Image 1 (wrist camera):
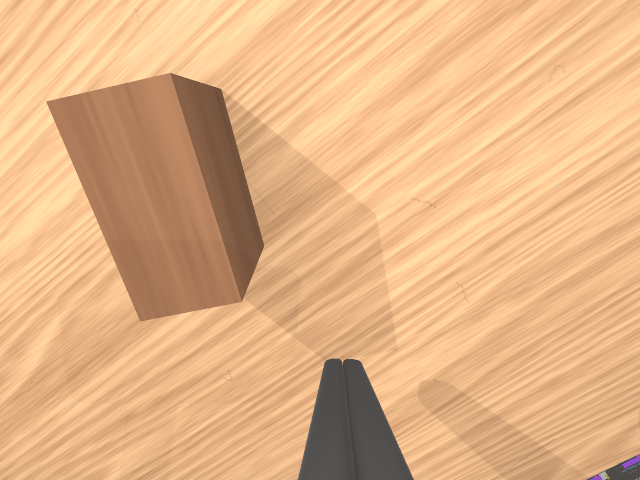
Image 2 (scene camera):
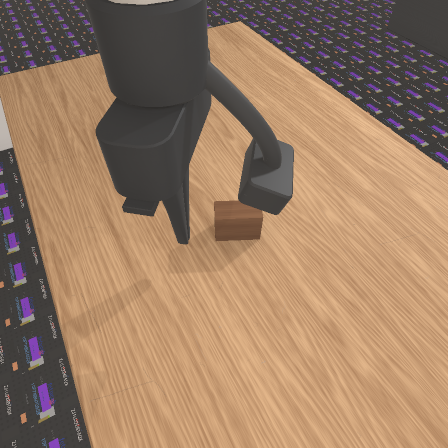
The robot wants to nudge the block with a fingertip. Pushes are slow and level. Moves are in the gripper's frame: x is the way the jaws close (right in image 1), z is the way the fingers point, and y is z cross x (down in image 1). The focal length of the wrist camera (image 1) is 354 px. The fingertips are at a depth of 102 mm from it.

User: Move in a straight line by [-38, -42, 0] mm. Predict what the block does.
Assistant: It slides along with almost no turn.

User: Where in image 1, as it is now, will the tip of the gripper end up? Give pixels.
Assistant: [198, 227]
